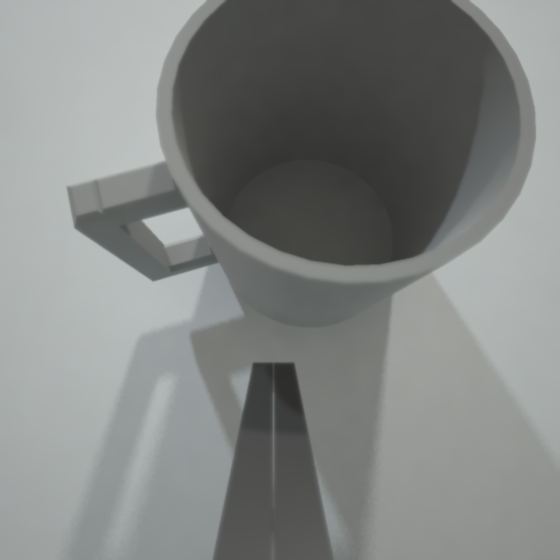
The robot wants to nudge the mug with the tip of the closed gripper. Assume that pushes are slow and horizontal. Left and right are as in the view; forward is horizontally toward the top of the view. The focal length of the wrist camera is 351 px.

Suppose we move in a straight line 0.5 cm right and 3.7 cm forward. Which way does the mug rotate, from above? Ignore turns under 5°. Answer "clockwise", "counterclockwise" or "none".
none

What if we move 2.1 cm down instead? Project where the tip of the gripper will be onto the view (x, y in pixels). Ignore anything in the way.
[273, 370]

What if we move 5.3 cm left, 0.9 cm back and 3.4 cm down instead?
[137, 392]
